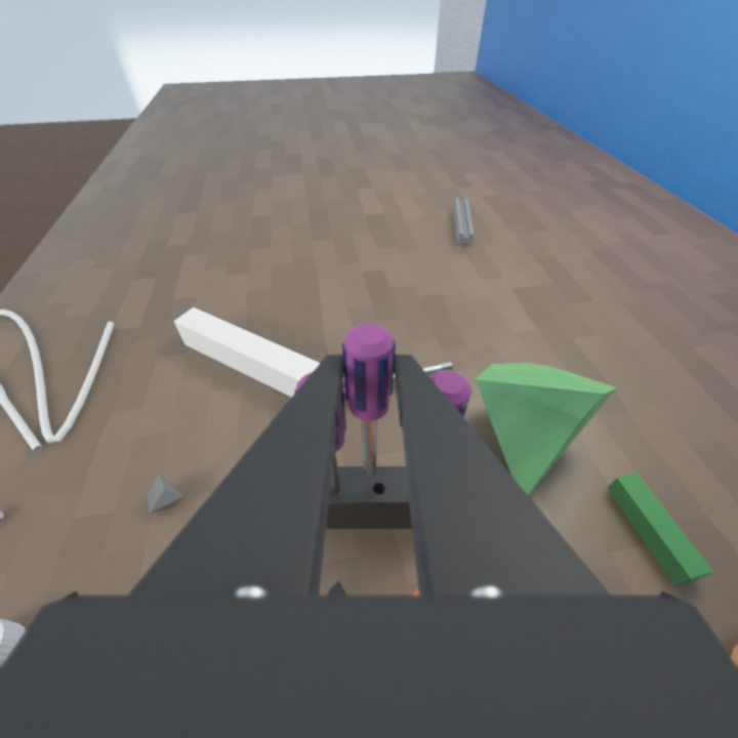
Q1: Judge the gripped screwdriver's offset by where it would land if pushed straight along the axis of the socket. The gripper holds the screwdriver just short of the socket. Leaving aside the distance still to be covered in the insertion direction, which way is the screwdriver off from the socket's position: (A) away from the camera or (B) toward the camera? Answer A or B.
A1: A
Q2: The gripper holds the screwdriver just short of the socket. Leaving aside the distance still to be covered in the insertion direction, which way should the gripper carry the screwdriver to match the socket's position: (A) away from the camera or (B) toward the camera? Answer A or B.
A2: B
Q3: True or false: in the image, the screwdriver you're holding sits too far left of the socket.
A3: True
